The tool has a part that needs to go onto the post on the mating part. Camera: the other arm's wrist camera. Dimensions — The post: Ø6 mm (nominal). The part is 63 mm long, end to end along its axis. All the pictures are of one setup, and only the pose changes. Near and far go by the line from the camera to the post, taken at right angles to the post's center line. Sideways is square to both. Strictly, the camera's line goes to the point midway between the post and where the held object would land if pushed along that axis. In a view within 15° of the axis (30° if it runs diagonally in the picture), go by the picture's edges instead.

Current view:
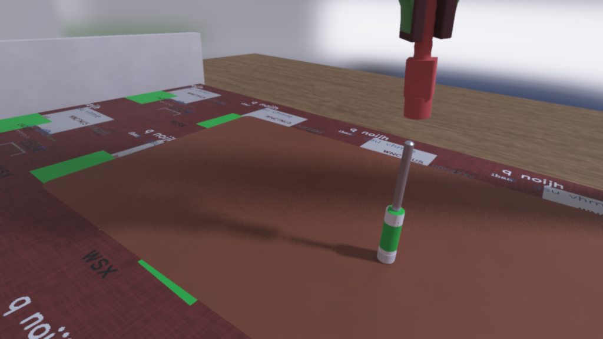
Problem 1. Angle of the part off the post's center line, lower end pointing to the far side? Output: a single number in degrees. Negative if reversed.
3
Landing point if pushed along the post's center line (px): (411, 141)
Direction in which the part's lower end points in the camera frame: [0.07, 0.89, 0.45]

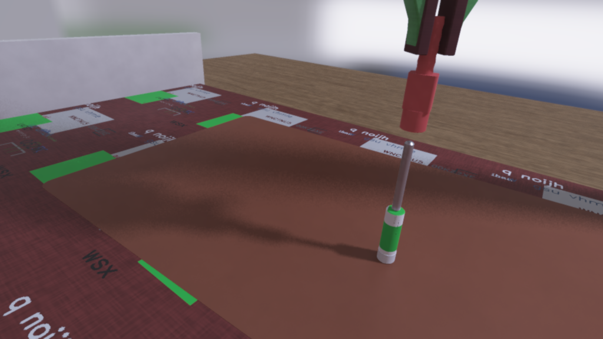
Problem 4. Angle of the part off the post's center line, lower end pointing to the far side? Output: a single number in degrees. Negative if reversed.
0
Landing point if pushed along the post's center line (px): (409, 141)
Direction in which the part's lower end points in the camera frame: [-0.05, 0.89, 0.44]

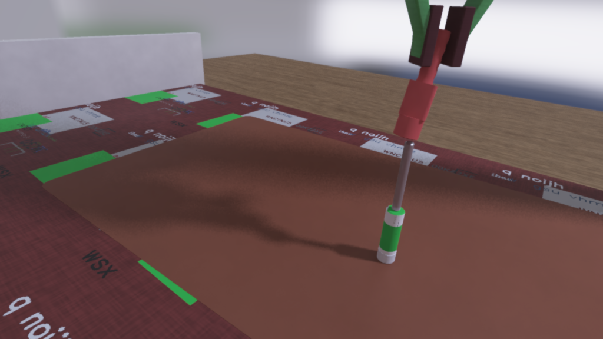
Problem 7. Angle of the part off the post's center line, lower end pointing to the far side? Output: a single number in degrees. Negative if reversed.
-12
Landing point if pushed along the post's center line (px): (404, 141)
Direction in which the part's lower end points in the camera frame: [-0.24, 0.92, 0.30]

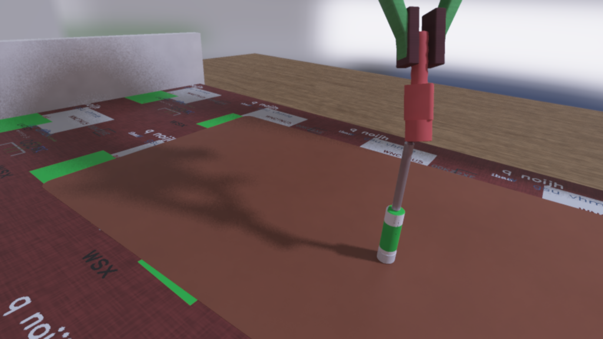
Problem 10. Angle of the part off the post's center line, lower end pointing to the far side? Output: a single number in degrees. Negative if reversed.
-17
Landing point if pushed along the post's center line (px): (417, 145)
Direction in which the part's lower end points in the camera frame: [0.03, 0.99, 0.12]

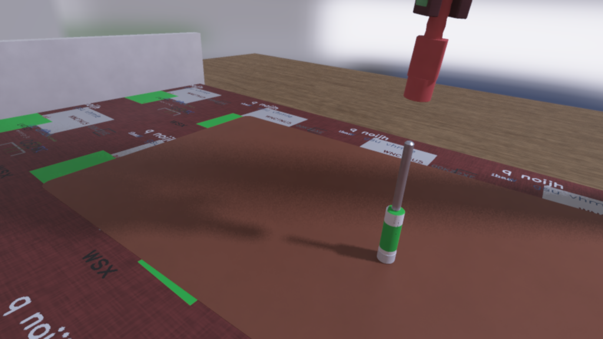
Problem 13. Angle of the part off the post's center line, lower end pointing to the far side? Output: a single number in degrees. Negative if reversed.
3
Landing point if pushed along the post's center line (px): (407, 141)
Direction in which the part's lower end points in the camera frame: [-0.08, 0.86, 0.50]

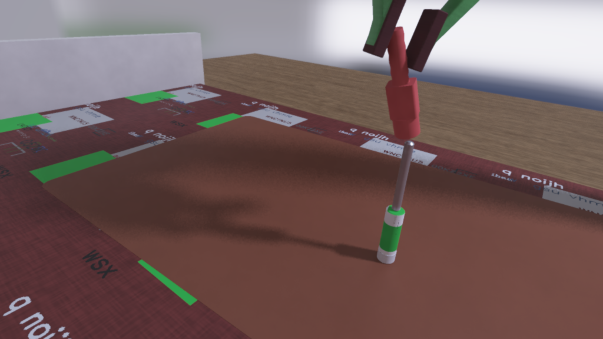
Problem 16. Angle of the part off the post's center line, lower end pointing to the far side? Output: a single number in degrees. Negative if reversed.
11
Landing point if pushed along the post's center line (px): (405, 140)
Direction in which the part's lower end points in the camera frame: [0.27, 0.82, 0.50]

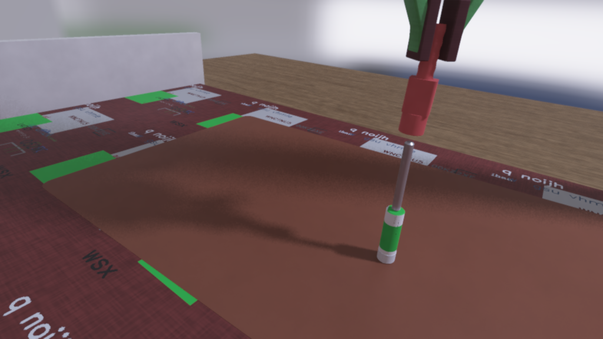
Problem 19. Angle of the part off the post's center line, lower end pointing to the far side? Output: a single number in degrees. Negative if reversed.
-2
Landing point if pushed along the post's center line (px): (409, 139)
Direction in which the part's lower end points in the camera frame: [-0.10, 0.90, 0.43]
